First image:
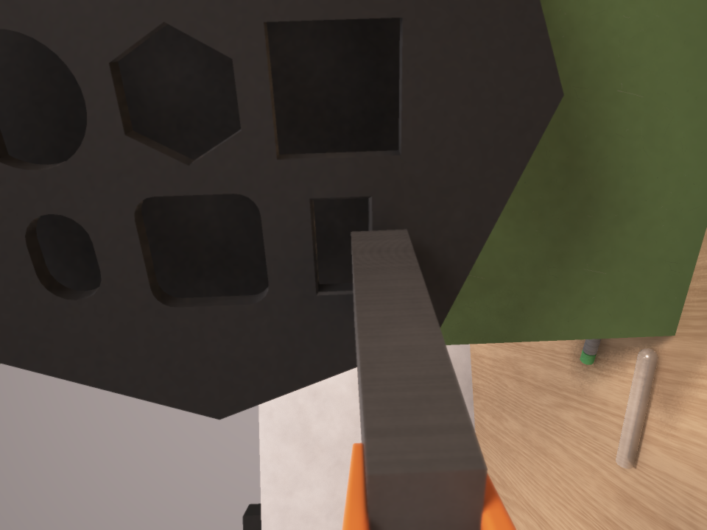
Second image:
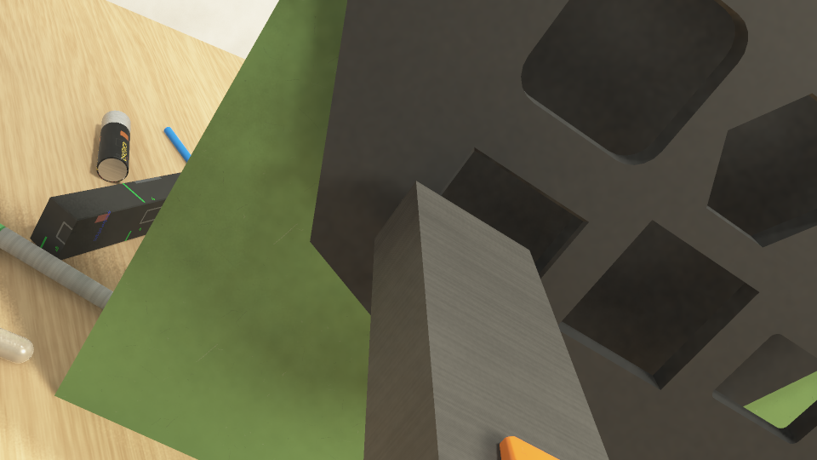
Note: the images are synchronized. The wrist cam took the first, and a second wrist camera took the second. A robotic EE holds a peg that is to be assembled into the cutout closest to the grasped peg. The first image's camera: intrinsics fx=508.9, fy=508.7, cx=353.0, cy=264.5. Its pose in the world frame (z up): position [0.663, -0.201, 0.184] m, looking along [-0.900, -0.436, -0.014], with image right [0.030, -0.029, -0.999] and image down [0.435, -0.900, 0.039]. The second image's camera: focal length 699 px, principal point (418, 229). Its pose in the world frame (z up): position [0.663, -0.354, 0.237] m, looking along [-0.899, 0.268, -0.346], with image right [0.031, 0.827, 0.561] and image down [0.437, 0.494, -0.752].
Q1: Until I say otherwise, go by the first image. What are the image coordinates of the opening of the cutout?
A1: (342, 248)
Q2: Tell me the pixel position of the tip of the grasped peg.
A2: (379, 277)
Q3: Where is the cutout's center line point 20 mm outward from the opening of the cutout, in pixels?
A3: (343, 270)
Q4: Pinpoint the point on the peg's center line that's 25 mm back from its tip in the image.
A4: (385, 310)
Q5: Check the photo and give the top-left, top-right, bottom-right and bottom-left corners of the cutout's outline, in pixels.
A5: (312, 201), (369, 198), (370, 291), (318, 293)
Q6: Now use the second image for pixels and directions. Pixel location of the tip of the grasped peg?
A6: (452, 244)
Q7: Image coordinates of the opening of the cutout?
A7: (508, 216)
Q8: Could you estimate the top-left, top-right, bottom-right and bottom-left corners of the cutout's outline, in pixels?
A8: (474, 151), (584, 222), (538, 276), (431, 210)
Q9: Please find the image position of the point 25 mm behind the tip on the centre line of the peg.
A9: (460, 290)
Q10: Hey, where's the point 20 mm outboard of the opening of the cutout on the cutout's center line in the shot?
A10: (519, 249)
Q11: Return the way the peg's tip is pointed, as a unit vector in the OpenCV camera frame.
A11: [-0.03, -0.44, 0.90]
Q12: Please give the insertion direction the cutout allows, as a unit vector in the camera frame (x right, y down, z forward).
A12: [-0.03, -0.44, 0.90]
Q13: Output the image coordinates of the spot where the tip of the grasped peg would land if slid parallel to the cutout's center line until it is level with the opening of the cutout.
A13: (451, 235)
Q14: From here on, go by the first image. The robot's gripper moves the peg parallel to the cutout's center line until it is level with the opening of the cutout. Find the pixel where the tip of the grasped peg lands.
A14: (378, 270)
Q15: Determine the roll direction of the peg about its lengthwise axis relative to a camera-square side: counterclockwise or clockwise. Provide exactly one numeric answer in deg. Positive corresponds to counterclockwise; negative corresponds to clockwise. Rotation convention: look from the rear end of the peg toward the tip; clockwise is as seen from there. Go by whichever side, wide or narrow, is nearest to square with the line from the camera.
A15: -8
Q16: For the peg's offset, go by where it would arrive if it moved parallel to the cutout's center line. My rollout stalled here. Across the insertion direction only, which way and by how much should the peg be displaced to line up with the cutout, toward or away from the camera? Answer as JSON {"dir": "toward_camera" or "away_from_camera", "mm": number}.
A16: {"dir": "toward_camera", "mm": 11.2}
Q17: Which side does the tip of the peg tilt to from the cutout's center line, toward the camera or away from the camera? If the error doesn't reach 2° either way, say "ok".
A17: ok
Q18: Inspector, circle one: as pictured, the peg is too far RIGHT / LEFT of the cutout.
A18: Right
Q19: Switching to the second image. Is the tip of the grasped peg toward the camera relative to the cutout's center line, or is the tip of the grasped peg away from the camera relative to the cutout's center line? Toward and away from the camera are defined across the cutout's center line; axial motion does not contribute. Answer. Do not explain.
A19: away
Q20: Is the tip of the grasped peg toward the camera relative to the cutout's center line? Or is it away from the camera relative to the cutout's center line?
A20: away
